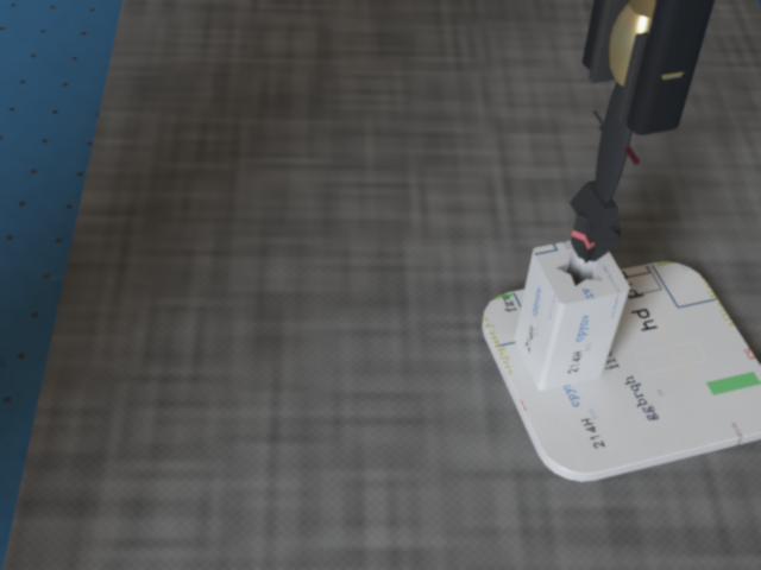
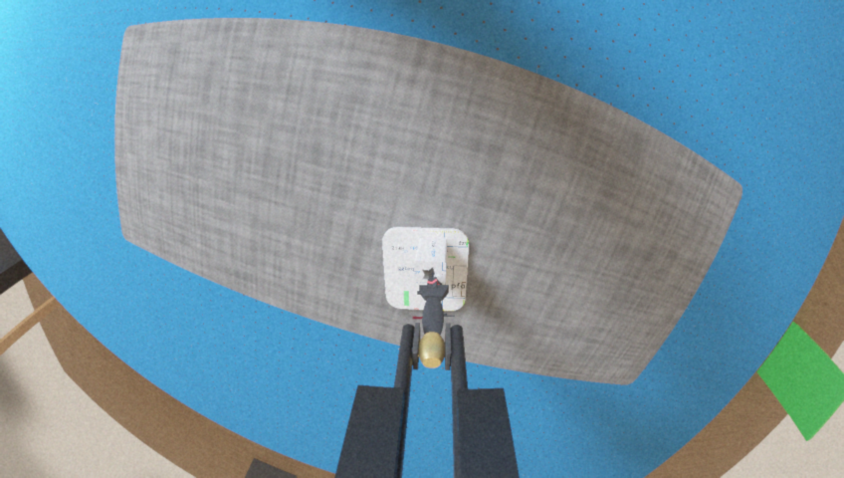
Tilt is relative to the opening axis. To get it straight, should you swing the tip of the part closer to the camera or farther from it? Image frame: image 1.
farther
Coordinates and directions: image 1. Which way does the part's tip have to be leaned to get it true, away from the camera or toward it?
Away
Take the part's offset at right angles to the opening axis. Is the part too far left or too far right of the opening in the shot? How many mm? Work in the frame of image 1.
Right, 1 mm
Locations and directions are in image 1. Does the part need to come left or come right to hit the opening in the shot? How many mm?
Left, 1 mm
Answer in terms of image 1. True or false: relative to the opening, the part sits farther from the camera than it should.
True
